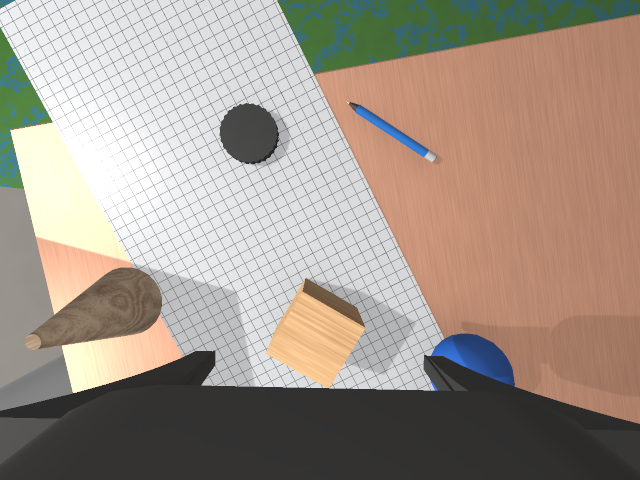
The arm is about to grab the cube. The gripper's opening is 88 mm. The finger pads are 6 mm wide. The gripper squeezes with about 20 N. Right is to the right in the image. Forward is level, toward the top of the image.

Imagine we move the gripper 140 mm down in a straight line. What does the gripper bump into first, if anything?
Nothing
